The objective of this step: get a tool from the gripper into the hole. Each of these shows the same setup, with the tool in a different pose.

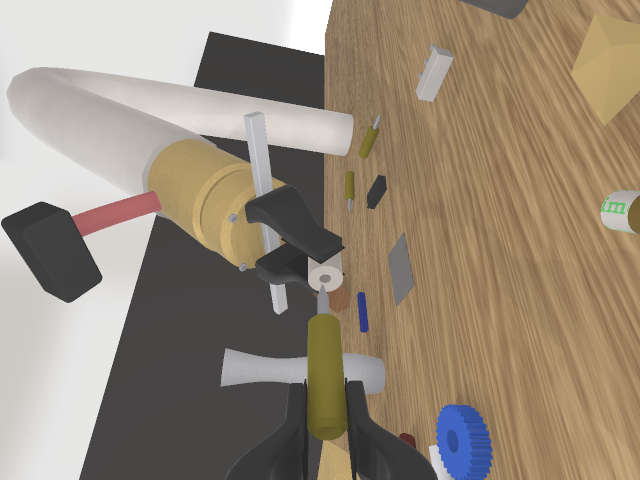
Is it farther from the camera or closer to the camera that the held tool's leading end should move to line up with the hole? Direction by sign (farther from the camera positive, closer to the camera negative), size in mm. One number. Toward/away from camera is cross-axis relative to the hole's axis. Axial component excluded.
+2.4
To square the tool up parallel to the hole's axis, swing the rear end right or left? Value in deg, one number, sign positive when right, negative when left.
0
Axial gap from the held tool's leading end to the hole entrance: 6.7 mm

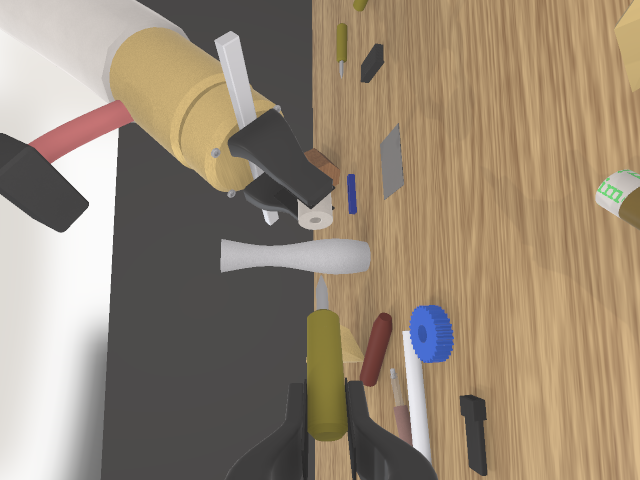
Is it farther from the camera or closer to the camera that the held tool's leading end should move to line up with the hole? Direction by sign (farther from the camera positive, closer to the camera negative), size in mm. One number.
-0.1
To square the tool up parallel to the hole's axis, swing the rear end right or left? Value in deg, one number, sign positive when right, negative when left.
+1
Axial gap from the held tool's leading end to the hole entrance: 29.4 mm

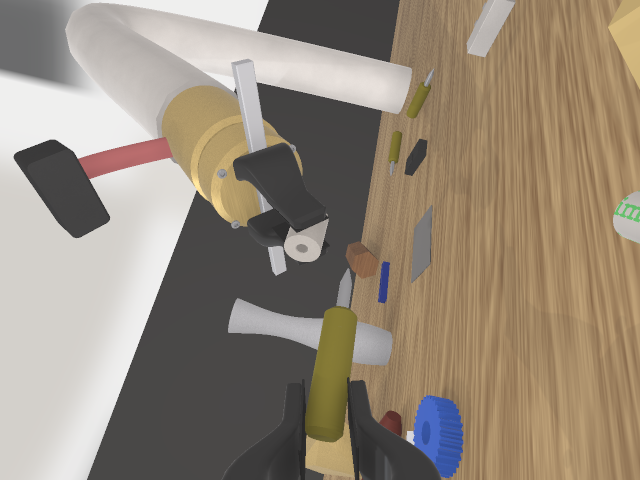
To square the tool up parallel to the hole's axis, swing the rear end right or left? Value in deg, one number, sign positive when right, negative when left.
-1
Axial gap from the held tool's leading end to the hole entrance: 7.2 mm

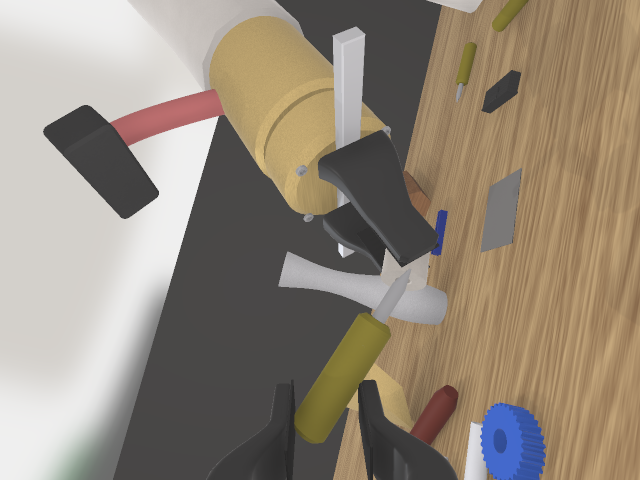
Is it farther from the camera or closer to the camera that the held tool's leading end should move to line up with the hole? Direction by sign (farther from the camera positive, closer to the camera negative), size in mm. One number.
+11.6
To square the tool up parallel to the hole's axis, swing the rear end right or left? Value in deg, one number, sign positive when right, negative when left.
+24
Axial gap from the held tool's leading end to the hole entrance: 0.3 mm

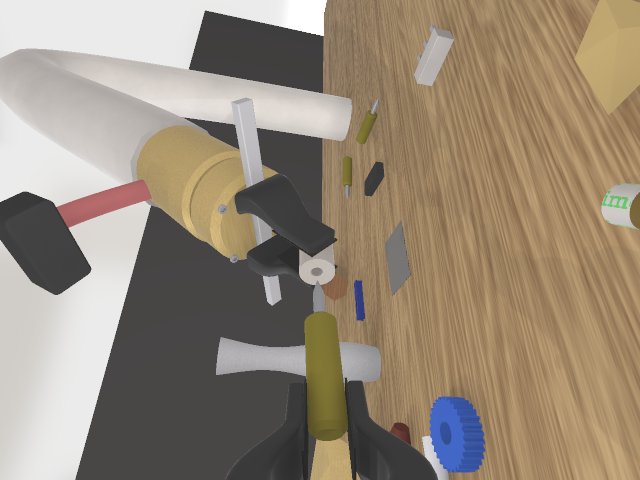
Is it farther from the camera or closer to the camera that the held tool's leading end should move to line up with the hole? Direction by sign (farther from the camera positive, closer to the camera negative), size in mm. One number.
0.0
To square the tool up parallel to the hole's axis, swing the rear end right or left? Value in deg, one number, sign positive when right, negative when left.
-2
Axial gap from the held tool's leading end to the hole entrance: 5.7 mm

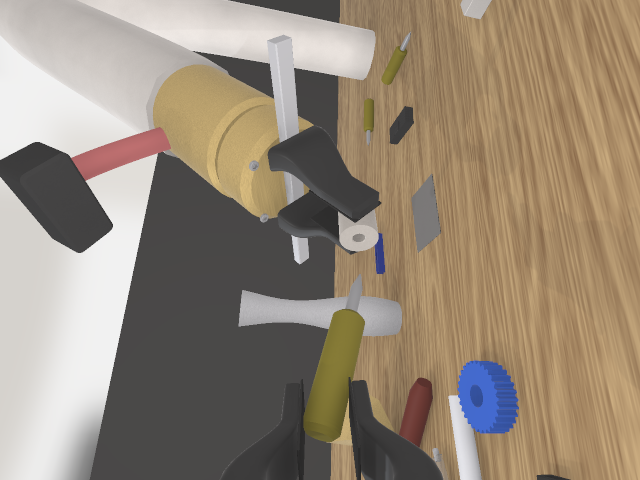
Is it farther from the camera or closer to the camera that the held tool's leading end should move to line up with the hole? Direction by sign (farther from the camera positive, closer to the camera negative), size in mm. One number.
-11.9
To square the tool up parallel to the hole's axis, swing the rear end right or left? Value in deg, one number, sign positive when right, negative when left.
+16
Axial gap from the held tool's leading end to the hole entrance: 10.7 mm

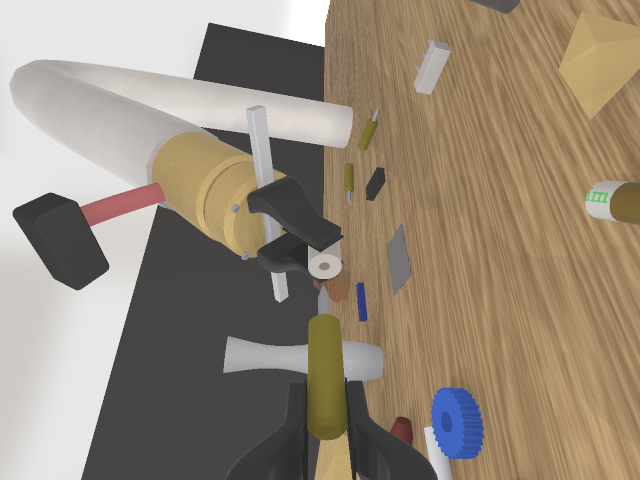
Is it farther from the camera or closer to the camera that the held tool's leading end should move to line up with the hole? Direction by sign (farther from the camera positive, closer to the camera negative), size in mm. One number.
+2.5
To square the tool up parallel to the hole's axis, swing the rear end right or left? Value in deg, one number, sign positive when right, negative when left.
+1
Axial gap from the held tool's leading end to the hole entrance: 16.1 mm

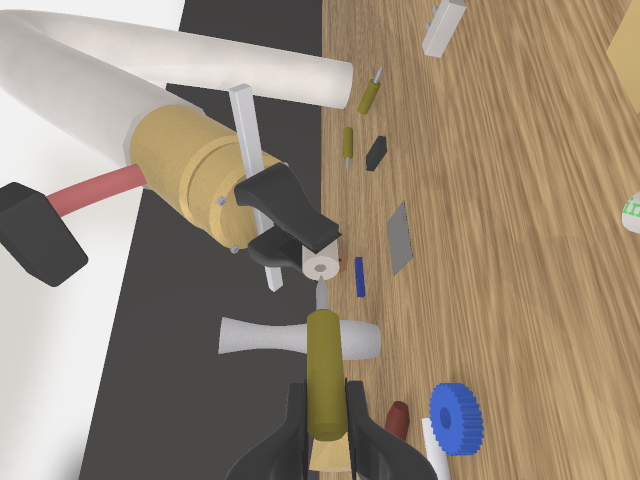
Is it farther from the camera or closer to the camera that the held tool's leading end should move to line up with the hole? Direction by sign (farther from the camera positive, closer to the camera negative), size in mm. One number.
0.0
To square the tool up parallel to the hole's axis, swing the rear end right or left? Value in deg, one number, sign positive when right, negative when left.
0
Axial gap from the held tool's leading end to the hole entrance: 4.2 mm
